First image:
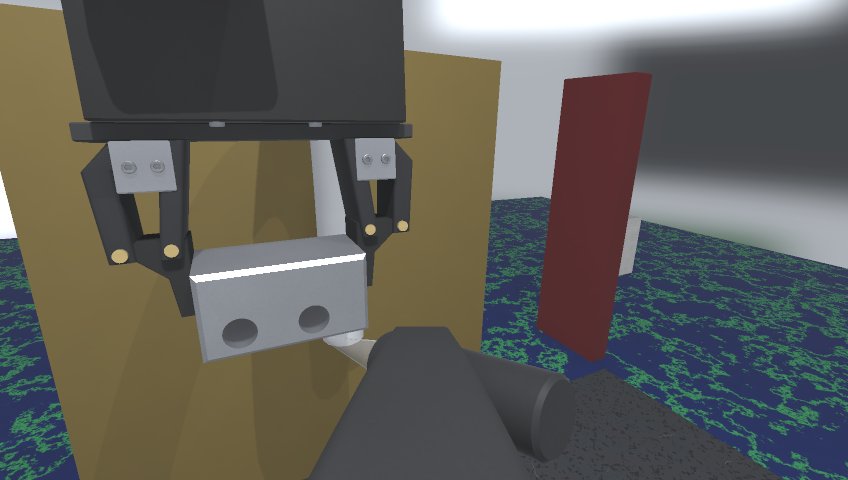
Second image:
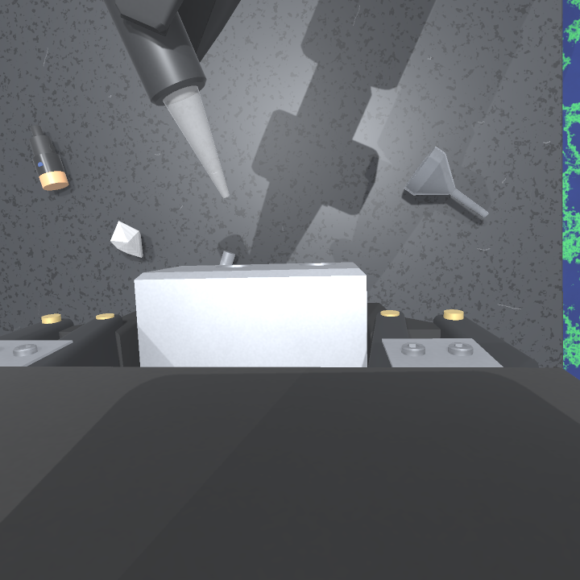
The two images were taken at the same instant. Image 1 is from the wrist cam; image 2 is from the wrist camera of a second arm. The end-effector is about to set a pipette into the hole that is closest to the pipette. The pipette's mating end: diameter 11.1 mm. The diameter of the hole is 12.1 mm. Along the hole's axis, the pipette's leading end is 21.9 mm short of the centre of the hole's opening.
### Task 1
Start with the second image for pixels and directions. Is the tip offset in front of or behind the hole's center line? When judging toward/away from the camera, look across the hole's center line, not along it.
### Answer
In front
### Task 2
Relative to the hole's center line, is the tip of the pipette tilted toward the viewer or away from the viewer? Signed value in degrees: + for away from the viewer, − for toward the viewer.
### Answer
7
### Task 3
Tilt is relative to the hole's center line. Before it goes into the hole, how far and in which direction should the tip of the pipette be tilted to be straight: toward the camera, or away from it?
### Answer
7° toward the camera
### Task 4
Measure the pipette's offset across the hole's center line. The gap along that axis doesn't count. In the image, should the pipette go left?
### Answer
No
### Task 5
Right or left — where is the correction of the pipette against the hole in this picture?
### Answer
Right
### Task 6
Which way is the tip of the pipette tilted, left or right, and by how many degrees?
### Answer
Right, 22 degrees
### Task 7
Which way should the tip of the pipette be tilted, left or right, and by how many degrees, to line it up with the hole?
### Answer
Left, 22 degrees
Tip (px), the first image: (329, 340)
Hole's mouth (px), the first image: (314, 319)
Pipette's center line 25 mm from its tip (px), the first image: (373, 355)
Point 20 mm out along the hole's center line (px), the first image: (325, 343)
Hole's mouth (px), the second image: (234, 266)
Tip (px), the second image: (226, 197)
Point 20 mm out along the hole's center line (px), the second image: (231, 203)
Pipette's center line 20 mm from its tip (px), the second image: (198, 134)
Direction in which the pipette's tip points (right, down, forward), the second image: [0.38, 0.89, 0.26]
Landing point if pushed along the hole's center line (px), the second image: (229, 266)
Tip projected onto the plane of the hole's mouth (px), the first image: (316, 314)
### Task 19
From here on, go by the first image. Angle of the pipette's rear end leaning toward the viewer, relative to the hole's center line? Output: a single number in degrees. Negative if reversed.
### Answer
4
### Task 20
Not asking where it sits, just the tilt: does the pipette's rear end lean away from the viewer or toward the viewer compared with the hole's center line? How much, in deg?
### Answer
4° toward
